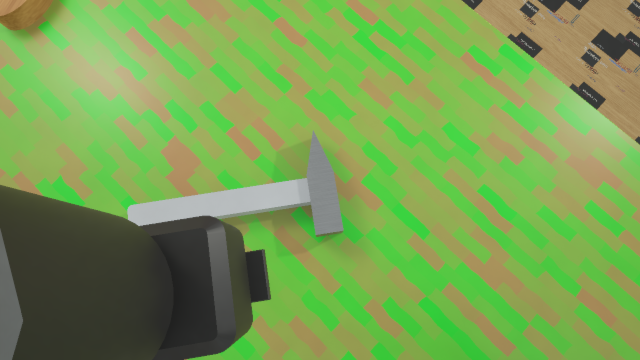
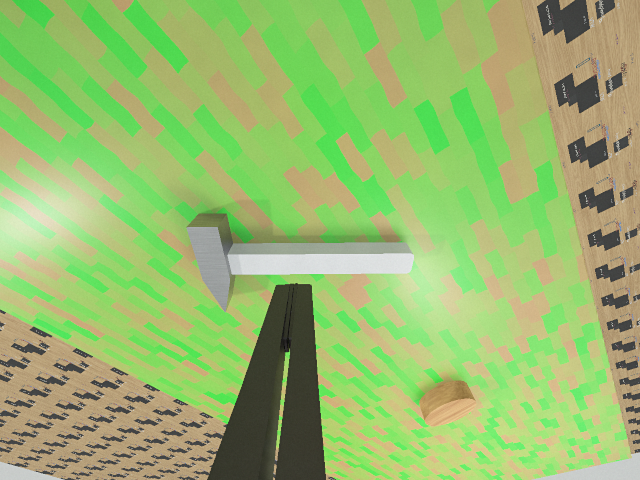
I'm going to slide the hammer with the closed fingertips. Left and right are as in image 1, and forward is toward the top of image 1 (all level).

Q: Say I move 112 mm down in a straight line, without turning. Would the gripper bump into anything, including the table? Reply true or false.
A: false
